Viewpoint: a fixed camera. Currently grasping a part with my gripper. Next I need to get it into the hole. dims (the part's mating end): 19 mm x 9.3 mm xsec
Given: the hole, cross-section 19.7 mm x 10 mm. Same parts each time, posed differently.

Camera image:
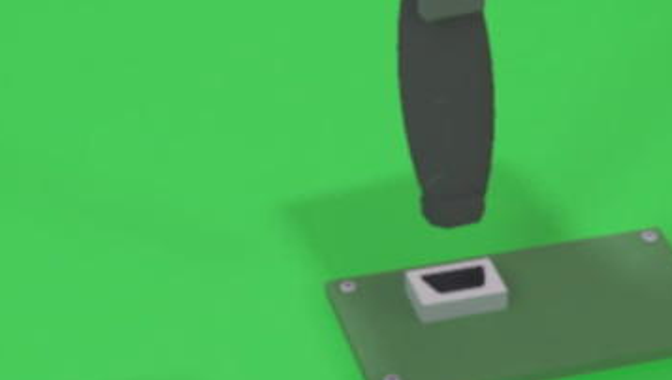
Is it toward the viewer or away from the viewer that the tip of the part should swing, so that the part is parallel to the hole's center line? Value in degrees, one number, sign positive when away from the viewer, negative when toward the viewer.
19
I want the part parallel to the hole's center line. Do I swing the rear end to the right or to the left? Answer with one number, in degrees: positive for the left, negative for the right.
-8
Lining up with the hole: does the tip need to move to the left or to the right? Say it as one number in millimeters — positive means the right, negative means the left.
0
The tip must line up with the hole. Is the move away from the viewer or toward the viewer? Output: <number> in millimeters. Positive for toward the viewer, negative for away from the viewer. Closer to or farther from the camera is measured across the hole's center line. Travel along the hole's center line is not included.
0
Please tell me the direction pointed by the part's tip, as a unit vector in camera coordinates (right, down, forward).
[0.10, 0.98, 0.16]

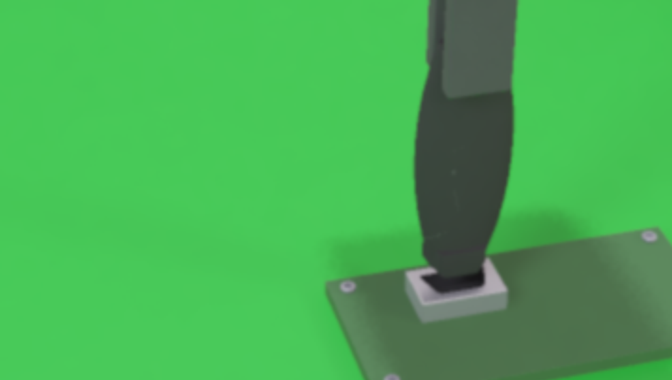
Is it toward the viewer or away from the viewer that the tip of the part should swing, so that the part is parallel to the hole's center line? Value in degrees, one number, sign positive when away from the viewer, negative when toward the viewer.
0
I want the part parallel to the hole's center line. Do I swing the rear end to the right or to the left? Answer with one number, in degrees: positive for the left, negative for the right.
0
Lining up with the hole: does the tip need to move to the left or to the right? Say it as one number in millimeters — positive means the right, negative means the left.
0
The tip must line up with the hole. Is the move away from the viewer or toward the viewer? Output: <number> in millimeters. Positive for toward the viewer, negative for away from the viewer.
0
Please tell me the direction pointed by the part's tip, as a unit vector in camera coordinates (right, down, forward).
[-0.01, 0.87, 0.48]

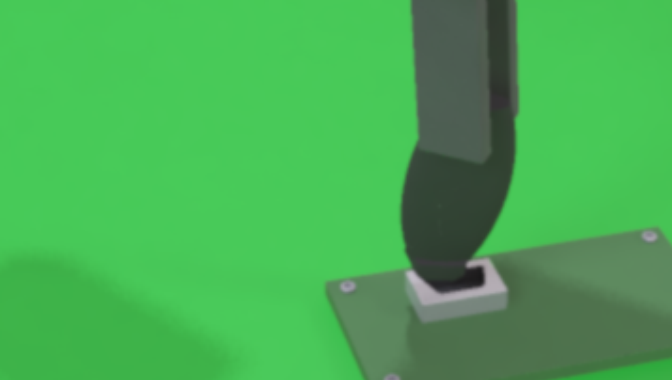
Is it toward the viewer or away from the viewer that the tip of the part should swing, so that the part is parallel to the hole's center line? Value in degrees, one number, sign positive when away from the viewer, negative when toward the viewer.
-18
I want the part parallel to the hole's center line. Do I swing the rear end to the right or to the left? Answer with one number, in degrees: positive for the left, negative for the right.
6
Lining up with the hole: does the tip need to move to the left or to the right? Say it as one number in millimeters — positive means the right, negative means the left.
6
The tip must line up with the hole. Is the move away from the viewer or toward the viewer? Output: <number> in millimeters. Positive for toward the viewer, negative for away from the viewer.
-4
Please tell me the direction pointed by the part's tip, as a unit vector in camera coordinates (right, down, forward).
[-0.09, 0.67, 0.74]

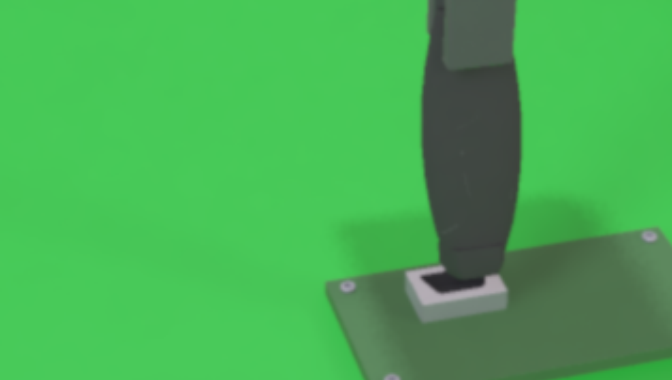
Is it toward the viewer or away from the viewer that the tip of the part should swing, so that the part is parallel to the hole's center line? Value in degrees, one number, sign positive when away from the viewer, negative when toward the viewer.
17
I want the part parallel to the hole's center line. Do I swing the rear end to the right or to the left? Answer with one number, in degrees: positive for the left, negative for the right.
-5
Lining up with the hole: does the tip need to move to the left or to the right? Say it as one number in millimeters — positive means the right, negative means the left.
-5
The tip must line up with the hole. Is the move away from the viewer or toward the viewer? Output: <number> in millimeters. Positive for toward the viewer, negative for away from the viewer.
-12
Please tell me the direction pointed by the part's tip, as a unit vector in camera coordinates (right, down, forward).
[0.05, 0.98, 0.21]

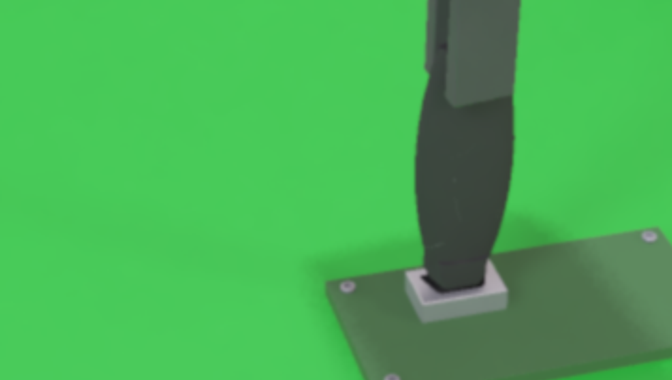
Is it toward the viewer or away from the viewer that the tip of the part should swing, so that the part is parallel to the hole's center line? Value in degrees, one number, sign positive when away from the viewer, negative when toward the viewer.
3
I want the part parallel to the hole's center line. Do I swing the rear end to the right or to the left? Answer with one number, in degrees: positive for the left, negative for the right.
0
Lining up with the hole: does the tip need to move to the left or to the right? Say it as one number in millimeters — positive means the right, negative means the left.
0
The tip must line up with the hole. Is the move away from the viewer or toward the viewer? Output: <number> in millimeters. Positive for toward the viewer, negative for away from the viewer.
-2
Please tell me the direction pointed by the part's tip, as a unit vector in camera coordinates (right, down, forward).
[-0.01, 0.90, 0.44]

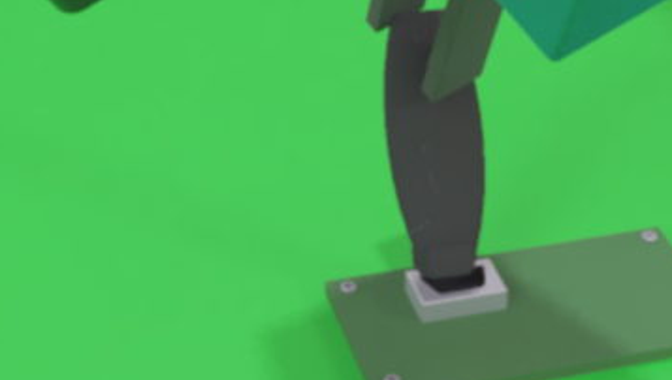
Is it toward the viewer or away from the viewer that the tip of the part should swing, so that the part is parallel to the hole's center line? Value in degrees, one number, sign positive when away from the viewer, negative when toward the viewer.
30
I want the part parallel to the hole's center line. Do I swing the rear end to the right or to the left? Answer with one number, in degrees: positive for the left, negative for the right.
-9
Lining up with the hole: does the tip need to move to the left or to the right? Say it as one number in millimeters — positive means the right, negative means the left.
2
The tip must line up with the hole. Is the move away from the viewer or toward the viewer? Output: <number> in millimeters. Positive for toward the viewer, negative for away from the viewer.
0
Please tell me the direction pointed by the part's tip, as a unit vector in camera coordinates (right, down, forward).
[0.11, 0.99, -0.03]

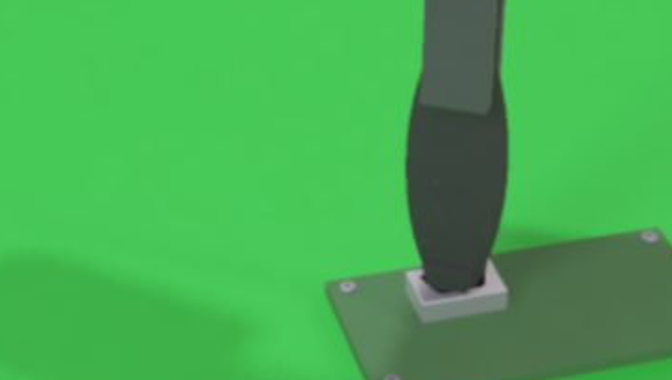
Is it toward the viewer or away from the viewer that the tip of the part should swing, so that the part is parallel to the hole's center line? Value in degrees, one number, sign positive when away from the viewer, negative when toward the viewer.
0
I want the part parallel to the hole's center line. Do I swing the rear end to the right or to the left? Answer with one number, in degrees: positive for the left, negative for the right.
0
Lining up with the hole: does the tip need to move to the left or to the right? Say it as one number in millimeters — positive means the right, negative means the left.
2
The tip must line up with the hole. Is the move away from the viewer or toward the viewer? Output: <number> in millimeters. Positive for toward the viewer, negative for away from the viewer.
-4
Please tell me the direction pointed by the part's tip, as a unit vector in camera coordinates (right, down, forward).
[-0.01, 0.87, 0.48]

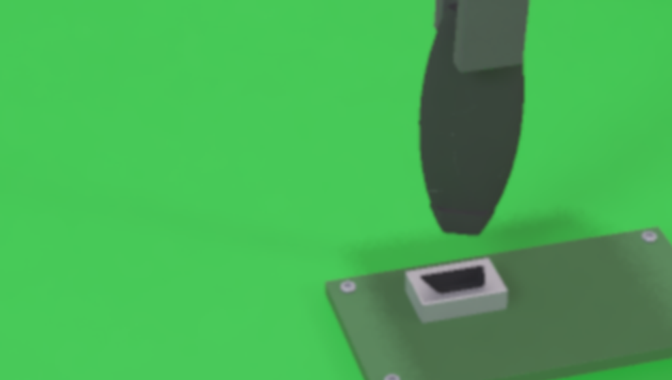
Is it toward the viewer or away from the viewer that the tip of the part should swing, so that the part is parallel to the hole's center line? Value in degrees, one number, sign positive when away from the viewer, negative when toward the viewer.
-4
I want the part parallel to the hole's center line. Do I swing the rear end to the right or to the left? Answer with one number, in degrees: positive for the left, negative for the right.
1
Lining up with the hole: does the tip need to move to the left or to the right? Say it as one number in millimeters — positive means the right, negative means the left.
0
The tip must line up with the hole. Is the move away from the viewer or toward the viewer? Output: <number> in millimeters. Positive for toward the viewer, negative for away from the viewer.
12
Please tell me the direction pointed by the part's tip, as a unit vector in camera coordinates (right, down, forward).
[-0.02, 0.84, 0.55]
